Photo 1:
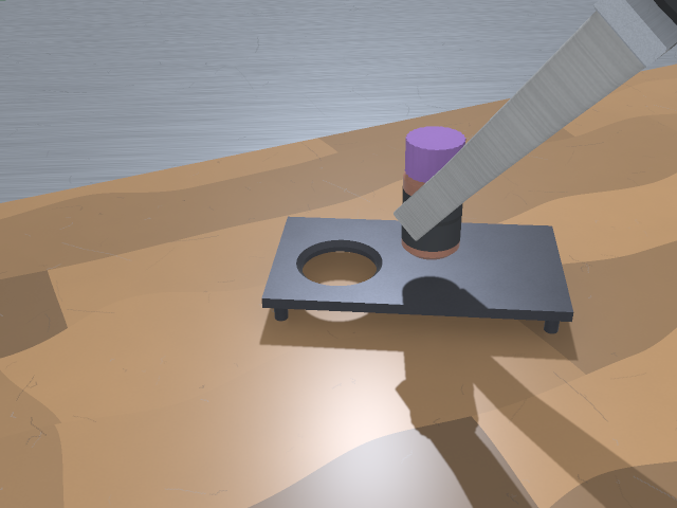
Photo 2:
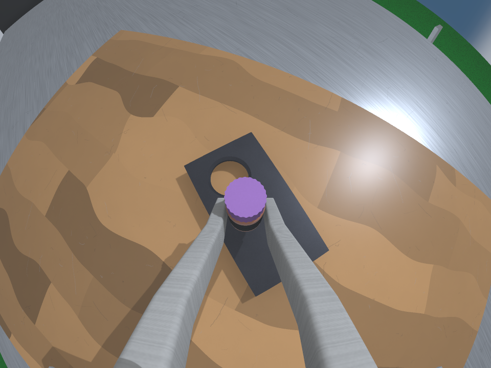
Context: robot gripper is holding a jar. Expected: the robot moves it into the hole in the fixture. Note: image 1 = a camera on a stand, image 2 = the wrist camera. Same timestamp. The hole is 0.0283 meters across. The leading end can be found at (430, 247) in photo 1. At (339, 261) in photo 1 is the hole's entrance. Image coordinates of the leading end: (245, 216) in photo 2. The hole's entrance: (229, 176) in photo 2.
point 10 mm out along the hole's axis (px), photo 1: (338, 238)
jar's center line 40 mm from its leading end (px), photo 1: (435, 144)
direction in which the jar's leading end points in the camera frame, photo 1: [0.02, 0.85, 0.52]
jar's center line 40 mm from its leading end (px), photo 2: (245, 198)
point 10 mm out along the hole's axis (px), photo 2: (228, 170)
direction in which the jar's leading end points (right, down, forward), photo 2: [0.00, 0.34, 0.94]
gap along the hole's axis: 11.1 mm
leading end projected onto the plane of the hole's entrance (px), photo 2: (245, 219)
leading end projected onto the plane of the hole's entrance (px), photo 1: (428, 273)
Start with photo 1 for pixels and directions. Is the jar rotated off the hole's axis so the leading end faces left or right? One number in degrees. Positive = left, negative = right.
0.0
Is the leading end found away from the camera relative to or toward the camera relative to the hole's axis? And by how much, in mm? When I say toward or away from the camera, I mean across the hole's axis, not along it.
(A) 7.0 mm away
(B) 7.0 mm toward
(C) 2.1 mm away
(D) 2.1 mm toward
B
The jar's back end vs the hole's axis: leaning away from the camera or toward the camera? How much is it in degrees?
0.0°
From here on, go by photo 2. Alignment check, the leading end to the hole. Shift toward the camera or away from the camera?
away
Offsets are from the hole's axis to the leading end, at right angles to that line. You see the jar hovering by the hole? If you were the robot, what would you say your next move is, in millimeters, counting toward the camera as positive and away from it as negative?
-32.9 mm
